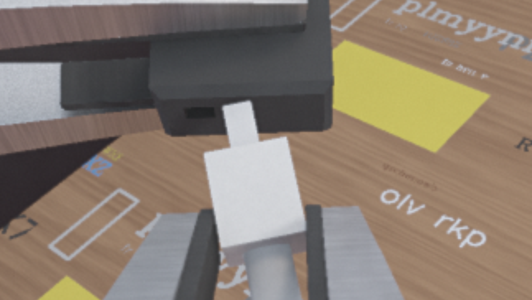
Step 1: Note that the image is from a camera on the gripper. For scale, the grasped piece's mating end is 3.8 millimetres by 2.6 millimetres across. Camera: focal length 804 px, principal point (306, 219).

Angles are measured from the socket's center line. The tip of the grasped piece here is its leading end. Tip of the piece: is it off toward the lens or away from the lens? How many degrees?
Toward the lens, 3.2°

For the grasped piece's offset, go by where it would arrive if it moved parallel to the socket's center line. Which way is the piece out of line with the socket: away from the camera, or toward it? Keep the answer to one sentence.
It is out of line toward the camera.

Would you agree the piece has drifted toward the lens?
Yes

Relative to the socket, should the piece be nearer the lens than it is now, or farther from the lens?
Farther

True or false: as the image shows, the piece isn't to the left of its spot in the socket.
True

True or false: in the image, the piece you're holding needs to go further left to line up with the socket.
True

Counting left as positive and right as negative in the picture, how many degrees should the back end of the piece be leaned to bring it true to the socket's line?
10.3°

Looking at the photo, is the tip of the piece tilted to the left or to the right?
To the left.
